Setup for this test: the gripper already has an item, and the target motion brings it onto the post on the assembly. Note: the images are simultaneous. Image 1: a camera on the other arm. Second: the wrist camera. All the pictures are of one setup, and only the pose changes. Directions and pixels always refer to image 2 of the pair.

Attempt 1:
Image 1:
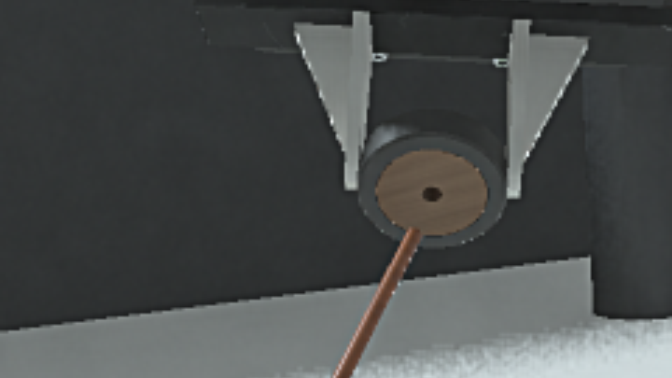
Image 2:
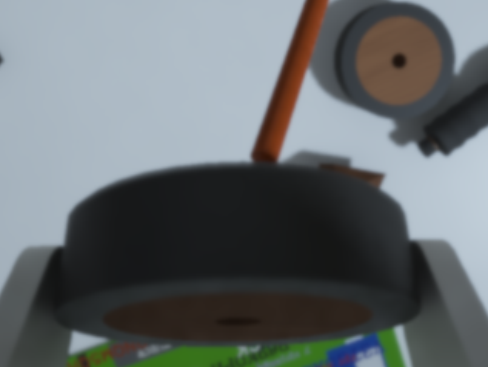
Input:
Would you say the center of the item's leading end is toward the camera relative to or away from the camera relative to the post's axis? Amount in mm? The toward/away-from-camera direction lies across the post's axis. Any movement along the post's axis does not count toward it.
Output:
2.5 mm toward
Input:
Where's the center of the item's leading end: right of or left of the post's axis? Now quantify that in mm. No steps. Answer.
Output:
0.5 mm left
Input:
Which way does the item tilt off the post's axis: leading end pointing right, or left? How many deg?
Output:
19° left
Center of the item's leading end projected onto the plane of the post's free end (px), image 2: (261, 153)
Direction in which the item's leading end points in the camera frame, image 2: [-0.02, -0.86, 0.51]
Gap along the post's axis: 9.9 mm

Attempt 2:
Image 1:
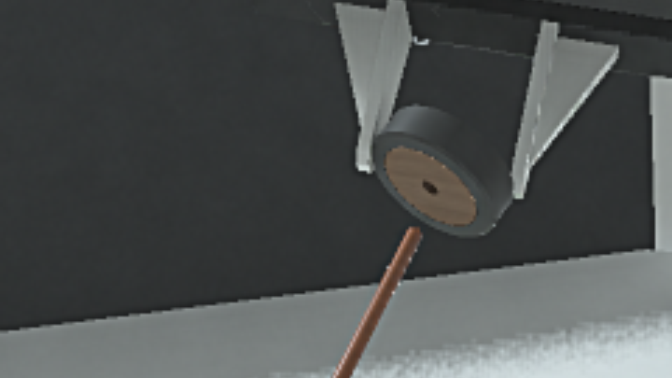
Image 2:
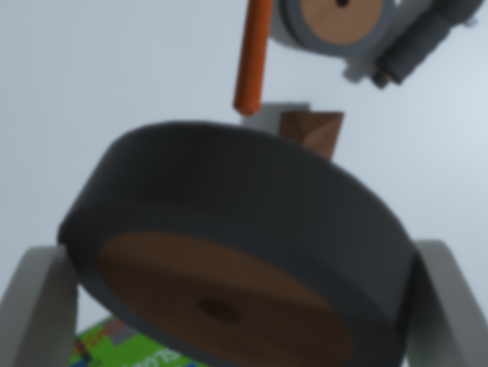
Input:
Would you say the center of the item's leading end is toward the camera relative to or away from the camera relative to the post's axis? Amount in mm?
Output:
0.8 mm away
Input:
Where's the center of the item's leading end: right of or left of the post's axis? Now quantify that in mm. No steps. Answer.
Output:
2.2 mm right
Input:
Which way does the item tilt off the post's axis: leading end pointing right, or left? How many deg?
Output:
12° right
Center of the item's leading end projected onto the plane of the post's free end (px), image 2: (262, 117)
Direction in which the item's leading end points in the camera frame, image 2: [0.31, -0.69, 0.65]
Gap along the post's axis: 14.6 mm
